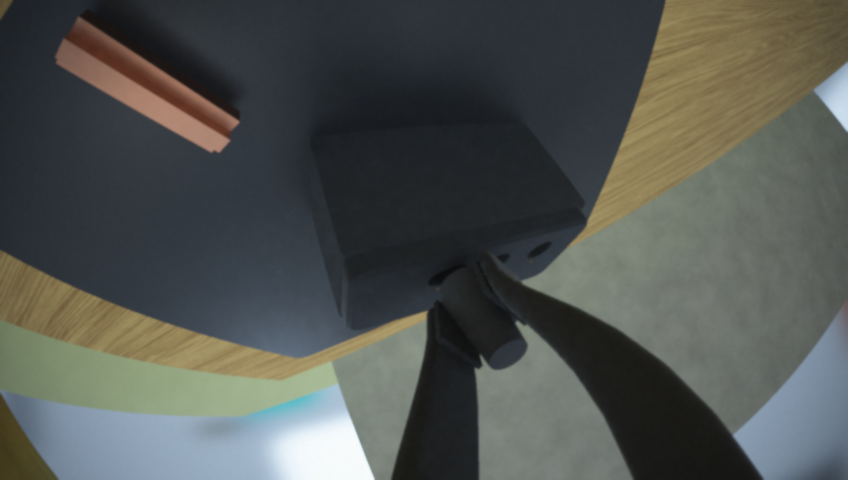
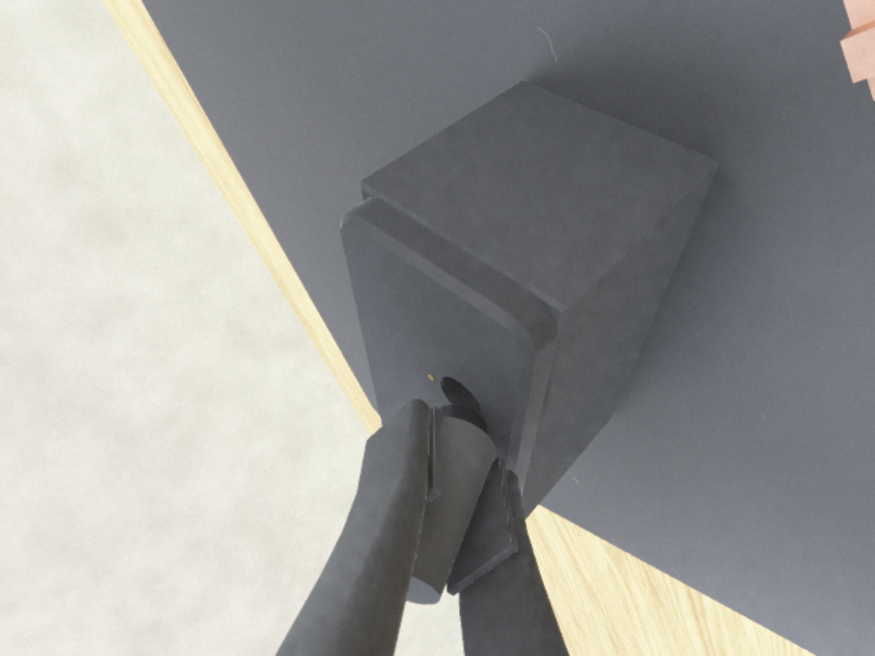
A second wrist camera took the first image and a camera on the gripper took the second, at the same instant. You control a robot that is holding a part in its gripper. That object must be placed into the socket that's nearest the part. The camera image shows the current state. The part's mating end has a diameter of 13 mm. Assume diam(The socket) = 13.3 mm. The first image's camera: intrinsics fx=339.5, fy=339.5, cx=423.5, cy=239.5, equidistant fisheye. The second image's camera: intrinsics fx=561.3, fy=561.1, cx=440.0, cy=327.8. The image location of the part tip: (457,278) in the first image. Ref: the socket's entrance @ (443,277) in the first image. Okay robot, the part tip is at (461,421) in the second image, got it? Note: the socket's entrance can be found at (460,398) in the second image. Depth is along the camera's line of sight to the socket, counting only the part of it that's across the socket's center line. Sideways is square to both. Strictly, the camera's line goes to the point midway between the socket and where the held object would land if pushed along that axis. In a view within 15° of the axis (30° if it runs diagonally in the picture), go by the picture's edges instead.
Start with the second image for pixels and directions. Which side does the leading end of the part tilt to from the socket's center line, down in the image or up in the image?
Up
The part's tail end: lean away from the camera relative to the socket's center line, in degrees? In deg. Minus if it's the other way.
-17
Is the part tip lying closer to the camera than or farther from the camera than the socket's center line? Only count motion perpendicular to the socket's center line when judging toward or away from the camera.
Farther
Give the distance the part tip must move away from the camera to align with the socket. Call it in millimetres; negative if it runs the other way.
-2.2
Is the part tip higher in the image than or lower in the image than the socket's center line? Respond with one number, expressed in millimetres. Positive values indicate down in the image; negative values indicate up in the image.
+3.9
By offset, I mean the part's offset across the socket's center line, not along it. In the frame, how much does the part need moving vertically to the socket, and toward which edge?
3.9 mm, toward the top edge
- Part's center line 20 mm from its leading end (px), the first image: (480,312)
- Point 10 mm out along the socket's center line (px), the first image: (454,299)
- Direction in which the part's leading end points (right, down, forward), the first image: [-0.32, -0.49, 0.81]
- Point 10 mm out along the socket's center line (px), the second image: (431,426)
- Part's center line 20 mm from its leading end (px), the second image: (437,495)
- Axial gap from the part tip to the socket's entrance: 3.0 mm
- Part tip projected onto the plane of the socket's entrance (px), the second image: (469,413)
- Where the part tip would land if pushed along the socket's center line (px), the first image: (453,271)
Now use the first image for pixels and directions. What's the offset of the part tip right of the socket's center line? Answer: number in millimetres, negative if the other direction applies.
+4.4
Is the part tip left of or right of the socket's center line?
Right
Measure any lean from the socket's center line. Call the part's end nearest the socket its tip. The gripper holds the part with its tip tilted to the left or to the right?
The tip is tilted to the left.
